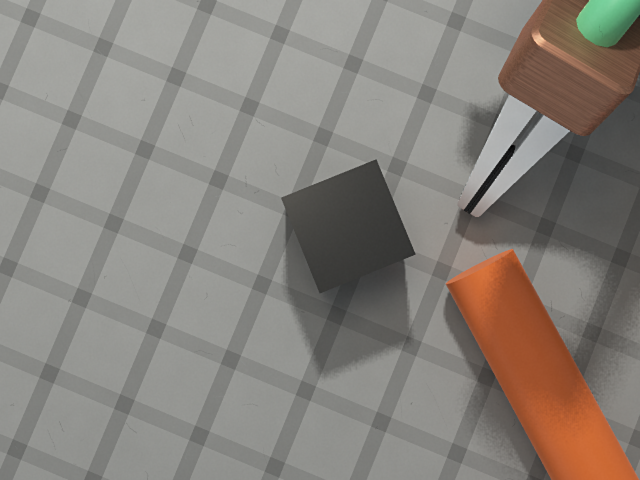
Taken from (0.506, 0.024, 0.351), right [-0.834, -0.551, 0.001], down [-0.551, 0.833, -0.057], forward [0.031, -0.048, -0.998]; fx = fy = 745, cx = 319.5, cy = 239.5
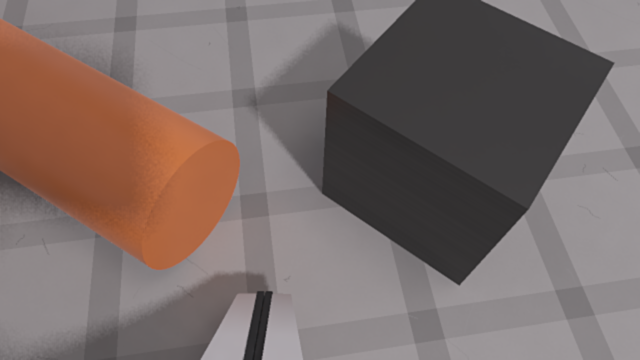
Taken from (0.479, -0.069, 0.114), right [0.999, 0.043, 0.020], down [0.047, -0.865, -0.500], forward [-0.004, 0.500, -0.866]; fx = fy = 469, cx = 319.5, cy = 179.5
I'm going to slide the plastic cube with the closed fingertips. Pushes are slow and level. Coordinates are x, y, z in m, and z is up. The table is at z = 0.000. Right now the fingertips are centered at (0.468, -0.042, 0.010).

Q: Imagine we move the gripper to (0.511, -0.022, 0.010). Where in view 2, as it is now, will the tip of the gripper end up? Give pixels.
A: (449, 234)

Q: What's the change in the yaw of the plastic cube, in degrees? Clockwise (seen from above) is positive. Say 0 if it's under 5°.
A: -18

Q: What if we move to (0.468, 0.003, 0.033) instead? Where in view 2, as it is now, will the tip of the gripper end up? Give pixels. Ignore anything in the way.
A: (277, 81)

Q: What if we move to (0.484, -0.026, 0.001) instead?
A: (337, 256)

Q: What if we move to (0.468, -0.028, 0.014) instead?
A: (270, 240)

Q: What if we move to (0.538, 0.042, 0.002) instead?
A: (508, 65)
